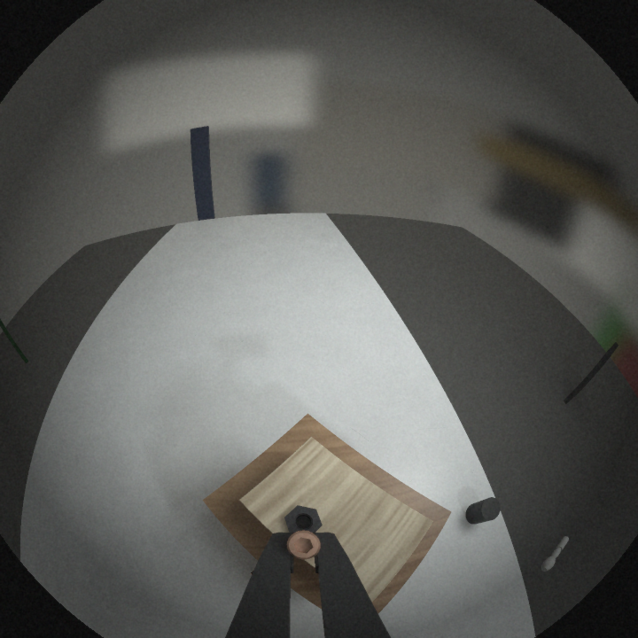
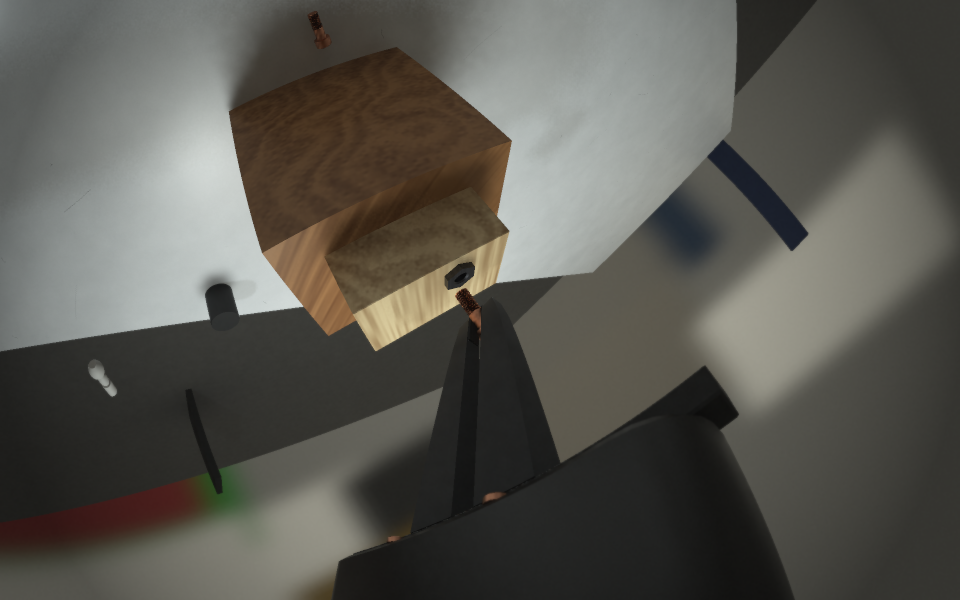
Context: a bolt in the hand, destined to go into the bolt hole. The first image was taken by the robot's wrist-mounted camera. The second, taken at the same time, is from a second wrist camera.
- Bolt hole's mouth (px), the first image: (303, 521)
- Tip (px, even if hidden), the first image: (303, 540)
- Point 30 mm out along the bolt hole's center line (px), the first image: (303, 519)
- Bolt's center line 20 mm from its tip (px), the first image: (303, 544)
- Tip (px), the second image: (460, 292)
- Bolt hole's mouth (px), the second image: (461, 278)
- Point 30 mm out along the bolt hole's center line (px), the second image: (502, 334)
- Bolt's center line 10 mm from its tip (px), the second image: (474, 312)
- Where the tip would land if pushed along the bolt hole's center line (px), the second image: (450, 277)
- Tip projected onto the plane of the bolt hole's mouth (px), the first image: (303, 539)

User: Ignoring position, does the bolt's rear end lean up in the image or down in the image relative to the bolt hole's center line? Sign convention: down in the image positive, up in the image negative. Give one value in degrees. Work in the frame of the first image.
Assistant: 0.7

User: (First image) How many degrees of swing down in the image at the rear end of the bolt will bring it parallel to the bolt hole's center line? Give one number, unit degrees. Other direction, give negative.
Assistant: -0.7

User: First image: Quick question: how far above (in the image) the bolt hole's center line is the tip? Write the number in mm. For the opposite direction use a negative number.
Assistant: -8.1

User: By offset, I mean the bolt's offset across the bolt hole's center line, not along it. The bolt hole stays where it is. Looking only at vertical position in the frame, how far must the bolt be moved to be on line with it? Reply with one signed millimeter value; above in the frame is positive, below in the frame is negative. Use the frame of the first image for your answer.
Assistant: +8.1 mm
